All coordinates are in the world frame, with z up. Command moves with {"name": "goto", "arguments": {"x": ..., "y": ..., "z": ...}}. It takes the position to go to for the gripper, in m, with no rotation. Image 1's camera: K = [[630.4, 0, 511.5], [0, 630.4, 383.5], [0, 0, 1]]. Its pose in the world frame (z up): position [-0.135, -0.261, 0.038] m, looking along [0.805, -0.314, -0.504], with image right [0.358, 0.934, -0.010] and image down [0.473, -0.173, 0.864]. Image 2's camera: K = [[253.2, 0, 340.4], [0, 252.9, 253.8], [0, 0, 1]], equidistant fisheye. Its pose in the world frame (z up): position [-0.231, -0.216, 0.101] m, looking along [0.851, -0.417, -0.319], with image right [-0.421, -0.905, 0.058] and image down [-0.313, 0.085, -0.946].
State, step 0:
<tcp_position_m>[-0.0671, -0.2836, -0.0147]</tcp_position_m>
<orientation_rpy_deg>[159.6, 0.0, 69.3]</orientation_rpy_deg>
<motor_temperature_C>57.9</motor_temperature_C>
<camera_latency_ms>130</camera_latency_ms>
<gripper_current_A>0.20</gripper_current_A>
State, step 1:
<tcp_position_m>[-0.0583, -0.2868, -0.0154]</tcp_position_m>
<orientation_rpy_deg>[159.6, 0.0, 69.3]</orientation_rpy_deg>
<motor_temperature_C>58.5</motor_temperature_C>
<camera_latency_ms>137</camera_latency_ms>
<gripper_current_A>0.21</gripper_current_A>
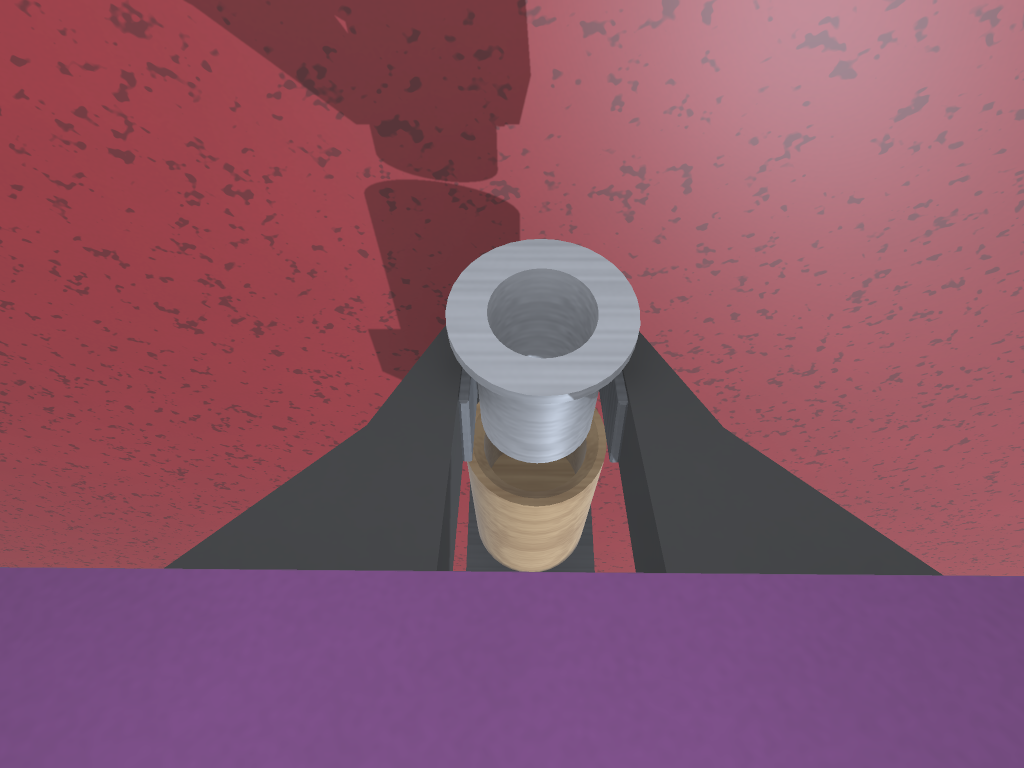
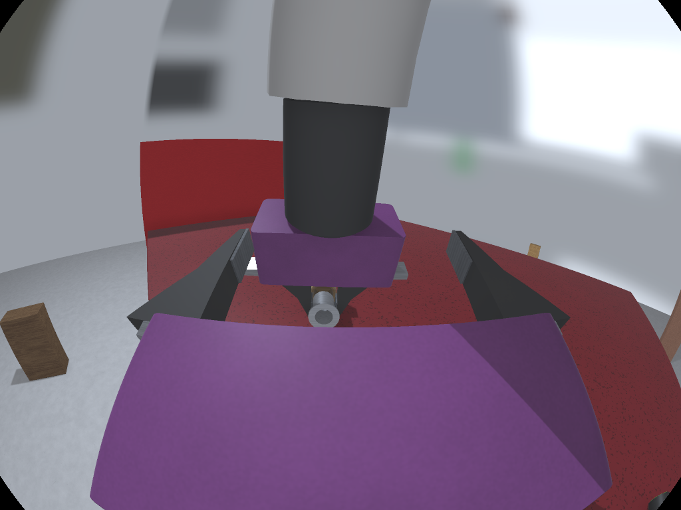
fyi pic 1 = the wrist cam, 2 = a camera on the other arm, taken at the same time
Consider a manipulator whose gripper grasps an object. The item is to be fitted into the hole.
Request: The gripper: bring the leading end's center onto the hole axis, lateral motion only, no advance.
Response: {"name": "goto", "arguments": {"x": -0.0583, "y": -0.2867, "z": -0.0153}}
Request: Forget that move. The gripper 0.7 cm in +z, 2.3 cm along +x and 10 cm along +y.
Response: {"name": "goto", "arguments": {"x": -0.0353, "y": -0.1868, "z": -0.0084}}
